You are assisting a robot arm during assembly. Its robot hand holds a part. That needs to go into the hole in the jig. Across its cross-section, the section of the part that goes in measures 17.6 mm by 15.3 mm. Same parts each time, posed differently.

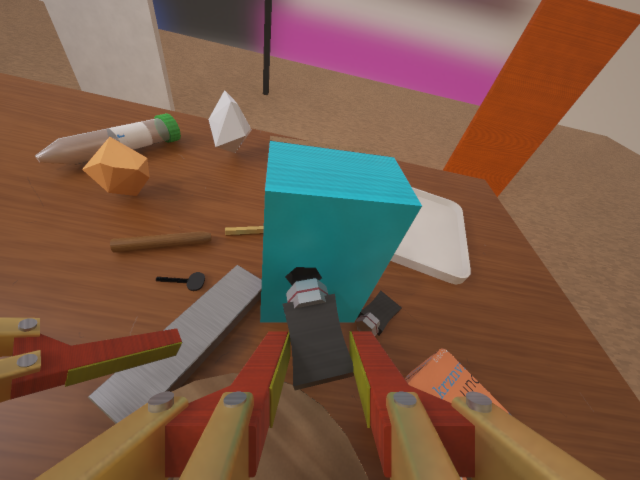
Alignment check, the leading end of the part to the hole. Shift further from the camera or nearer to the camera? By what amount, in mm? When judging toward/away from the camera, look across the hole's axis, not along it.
Further, 4.4 mm
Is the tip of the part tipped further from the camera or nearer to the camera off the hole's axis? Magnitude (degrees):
Nearer, 5°
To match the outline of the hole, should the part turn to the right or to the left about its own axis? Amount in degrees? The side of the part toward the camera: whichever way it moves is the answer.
Right, 10°
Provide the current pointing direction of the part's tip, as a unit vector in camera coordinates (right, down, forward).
[-0.21, -0.76, 0.61]
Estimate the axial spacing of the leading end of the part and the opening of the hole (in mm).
9.1 mm

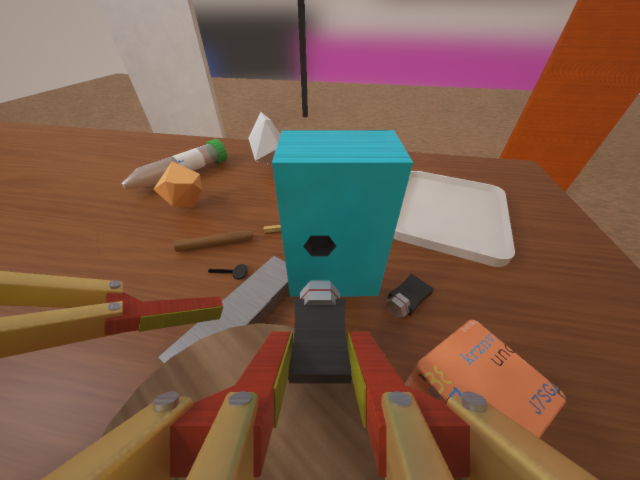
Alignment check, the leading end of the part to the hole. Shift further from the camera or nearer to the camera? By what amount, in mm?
0.0 mm
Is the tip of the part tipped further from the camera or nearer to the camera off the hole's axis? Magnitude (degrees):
0°
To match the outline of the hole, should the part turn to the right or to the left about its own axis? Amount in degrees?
0°
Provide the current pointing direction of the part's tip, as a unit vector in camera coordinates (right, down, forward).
[0.00, -0.68, 0.74]
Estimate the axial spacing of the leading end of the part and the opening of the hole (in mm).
28.9 mm

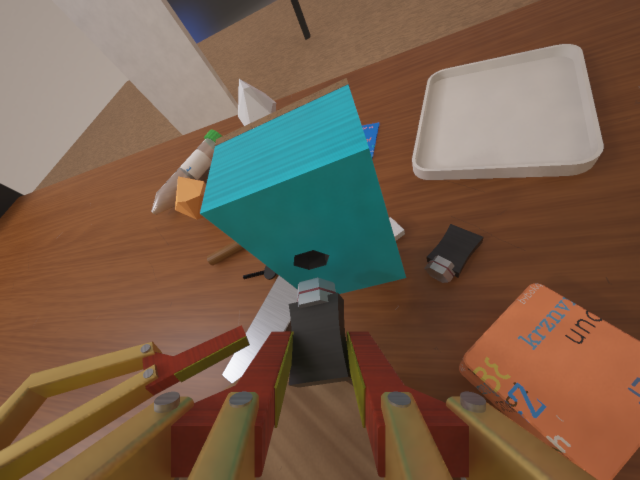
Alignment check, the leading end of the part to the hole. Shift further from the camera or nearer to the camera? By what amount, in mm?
Nearer, 2.0 mm
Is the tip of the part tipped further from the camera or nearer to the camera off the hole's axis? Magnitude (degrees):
Further, 2°
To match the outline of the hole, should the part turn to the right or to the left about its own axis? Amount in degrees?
Left, 1°
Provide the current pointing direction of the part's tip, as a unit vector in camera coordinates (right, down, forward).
[-0.07, -0.80, 0.60]
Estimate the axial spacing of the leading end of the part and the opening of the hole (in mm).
12.2 mm

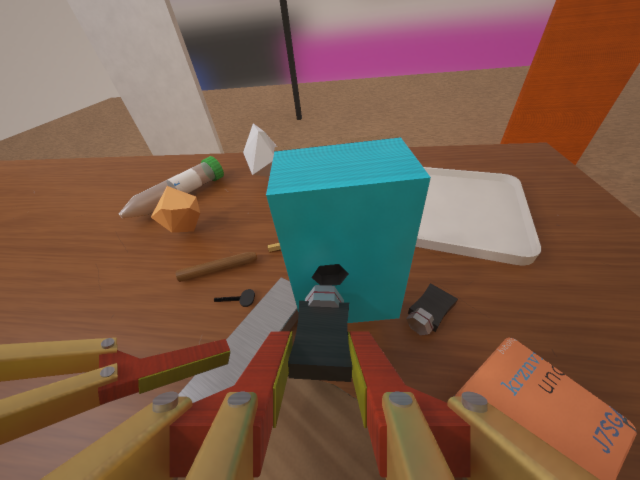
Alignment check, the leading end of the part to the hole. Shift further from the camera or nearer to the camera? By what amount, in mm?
Nearer, 5.0 mm
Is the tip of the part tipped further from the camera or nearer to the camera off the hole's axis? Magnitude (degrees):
Further, 13°
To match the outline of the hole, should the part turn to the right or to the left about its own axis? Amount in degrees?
Left, 5°
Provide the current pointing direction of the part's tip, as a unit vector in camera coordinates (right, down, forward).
[0.06, -0.50, 0.87]
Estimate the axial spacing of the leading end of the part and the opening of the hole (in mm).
8.5 mm

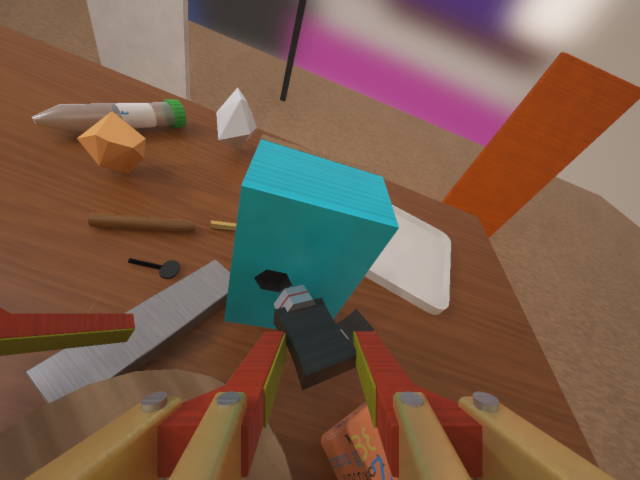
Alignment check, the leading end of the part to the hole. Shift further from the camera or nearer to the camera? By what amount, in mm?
Nearer, 1.5 mm
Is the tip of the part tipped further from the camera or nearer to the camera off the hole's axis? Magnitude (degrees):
Further, 14°
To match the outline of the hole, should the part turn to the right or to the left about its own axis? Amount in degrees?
Right, 6°
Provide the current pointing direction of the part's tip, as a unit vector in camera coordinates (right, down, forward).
[-0.46, -0.51, 0.73]
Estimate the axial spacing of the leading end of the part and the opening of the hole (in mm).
7.2 mm

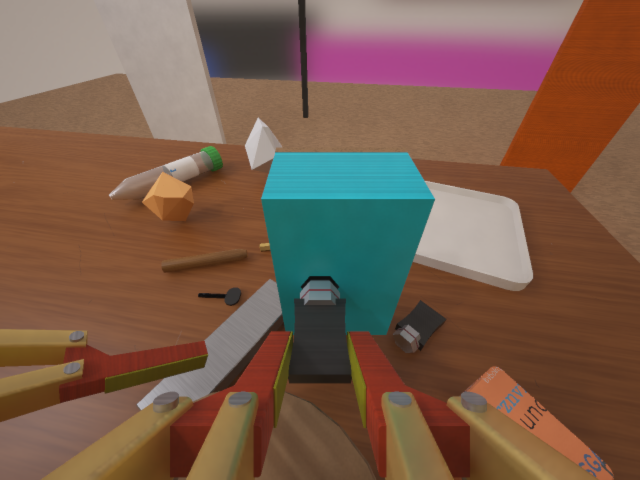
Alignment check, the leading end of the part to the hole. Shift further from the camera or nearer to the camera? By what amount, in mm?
0.0 mm
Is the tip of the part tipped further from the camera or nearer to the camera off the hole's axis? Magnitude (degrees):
0°
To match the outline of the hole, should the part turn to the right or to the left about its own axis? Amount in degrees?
0°
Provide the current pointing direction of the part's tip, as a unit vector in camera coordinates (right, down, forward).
[0.00, -0.68, 0.74]
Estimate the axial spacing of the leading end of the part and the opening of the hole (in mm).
2.1 mm

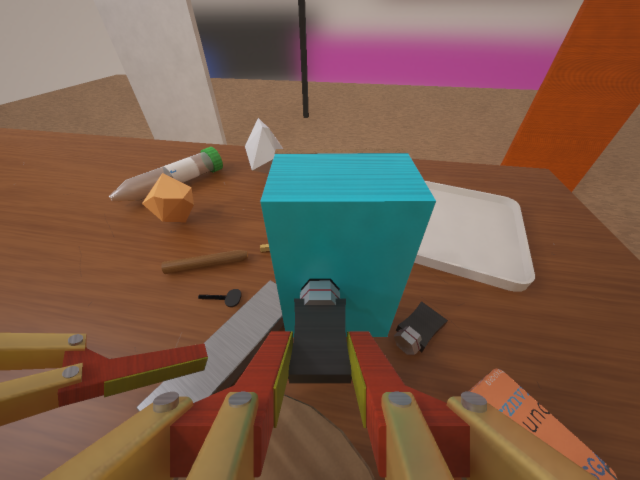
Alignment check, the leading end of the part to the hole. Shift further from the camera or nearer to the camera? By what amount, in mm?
Further, 0.1 mm
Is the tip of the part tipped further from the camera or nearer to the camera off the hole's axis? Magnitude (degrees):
0°
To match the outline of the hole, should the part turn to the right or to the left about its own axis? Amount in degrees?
0°
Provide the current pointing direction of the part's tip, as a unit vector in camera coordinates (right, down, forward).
[0.00, -0.68, 0.74]
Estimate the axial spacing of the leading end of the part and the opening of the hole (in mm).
0.9 mm
